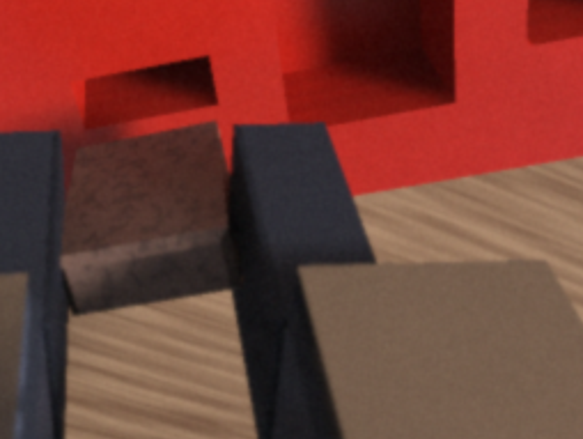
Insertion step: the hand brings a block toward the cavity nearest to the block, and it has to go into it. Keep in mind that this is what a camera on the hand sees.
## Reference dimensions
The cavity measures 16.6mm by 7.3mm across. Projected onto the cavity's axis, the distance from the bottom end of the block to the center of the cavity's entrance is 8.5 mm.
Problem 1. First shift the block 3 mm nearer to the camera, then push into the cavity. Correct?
No. Tilt the block's back end 4 deg to the right and 12 deg further from the camera, pivoting on its leading end. Turn it 2 deg clockwise, as seen from its back end. Then make that move, and push it straight in.
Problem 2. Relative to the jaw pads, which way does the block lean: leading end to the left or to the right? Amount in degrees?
5 deg right
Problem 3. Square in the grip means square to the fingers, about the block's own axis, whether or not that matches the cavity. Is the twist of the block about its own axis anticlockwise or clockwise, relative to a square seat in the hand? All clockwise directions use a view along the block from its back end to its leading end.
anticlockwise
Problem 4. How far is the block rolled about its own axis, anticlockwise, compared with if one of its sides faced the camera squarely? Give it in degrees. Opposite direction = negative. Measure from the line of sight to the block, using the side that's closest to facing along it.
+16
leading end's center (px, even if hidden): (153, 156)
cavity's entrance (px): (145, 93)
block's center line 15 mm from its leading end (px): (149, 227)
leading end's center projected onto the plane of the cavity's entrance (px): (149, 112)
